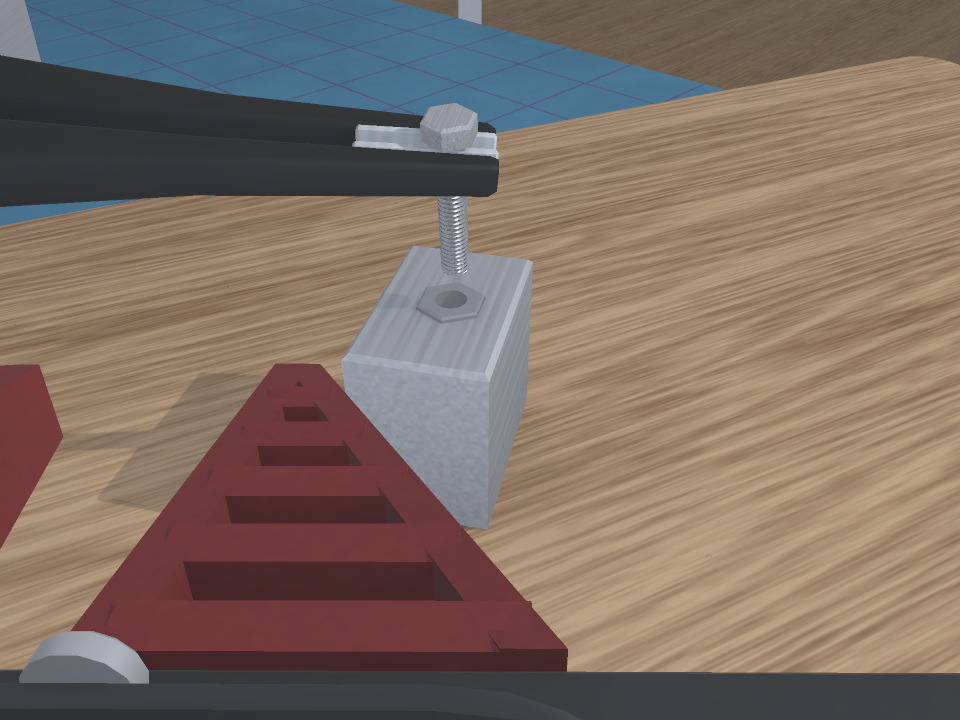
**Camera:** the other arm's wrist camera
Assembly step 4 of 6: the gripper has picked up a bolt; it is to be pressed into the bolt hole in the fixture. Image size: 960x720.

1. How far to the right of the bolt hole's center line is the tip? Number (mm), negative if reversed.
0.9
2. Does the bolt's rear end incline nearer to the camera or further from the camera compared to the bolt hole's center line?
nearer
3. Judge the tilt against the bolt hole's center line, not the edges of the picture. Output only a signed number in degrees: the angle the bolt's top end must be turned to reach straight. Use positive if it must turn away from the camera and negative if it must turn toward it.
8.7
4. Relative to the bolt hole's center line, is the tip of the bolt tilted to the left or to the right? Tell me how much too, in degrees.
right, 1.0°
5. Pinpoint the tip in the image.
(455, 267)
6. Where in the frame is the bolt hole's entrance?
(450, 299)
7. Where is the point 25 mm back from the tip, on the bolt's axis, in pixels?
(449, 142)
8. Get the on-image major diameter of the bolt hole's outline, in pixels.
33 px
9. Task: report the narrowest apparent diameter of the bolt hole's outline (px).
18 px
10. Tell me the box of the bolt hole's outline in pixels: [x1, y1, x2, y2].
[434, 290, 467, 308]
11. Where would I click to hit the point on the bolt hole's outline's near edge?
(451, 308)
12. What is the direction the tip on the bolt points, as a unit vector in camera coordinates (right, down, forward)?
[0.01, 0.69, 0.72]
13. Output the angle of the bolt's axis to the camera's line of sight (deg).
50.3°
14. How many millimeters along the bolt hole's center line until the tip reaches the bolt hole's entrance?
6.3 mm
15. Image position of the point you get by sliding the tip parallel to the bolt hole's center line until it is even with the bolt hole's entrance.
(455, 297)
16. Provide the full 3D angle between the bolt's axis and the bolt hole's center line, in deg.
8.8°
